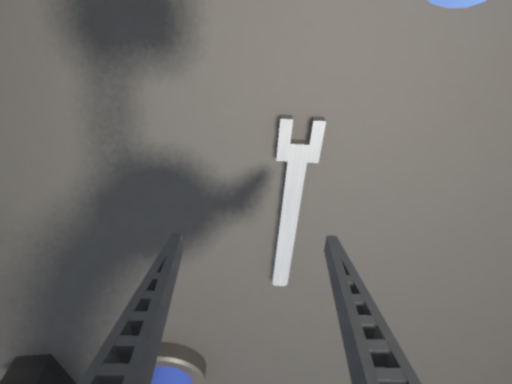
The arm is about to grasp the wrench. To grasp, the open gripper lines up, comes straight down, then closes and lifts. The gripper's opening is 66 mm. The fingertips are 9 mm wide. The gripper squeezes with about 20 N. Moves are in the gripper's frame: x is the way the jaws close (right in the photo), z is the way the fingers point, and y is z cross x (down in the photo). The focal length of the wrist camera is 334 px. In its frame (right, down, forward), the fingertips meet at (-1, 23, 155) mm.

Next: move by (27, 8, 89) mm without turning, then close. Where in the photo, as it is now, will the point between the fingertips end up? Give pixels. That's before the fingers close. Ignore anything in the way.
(293, 163)

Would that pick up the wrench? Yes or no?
No

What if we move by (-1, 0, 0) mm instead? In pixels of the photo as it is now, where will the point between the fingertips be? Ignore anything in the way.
(252, 241)

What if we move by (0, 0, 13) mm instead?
(254, 223)

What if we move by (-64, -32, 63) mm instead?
(143, 122)

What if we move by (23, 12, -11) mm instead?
(303, 279)
